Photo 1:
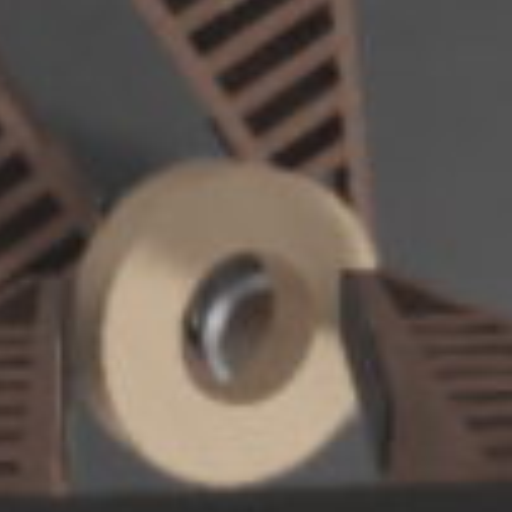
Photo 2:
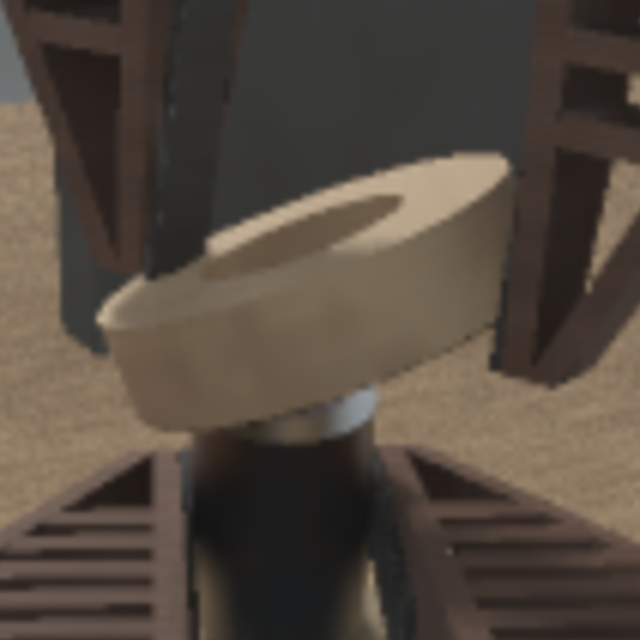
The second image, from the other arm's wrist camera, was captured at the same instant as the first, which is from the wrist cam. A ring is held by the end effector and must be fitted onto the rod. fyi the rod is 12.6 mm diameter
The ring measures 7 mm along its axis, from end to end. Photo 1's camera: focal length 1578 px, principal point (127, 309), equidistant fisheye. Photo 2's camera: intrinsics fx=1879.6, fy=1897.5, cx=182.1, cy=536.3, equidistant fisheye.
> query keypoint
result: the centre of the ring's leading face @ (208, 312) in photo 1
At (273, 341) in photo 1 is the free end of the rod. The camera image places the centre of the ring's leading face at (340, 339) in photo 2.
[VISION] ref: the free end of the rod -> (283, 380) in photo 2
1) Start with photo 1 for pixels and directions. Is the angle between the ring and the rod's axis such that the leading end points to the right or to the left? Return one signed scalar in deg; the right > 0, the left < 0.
-25
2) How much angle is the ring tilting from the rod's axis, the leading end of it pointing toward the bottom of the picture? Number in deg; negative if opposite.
0
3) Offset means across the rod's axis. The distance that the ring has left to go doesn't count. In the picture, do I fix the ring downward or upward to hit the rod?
Fix it downward in the picture.
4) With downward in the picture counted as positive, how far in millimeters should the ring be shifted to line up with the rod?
+4.4 mm
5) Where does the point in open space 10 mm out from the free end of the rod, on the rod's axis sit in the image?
(286, 369)
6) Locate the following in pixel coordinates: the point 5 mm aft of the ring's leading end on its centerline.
(237, 324)
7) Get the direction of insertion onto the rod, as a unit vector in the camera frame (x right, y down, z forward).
[-0.02, -0.23, 0.97]
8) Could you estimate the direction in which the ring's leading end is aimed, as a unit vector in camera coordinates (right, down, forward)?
[-0.45, -0.20, 0.87]
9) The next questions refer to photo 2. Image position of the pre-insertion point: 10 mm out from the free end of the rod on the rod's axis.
(285, 244)
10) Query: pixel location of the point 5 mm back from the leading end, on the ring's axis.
(312, 265)
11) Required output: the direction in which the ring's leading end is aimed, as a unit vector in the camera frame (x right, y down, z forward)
[0.37, 0.88, 0.29]
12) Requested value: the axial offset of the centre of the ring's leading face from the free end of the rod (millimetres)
6.8
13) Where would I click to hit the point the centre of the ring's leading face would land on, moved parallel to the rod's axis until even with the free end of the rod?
(337, 435)
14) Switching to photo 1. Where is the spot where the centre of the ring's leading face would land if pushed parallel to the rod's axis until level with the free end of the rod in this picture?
(203, 295)
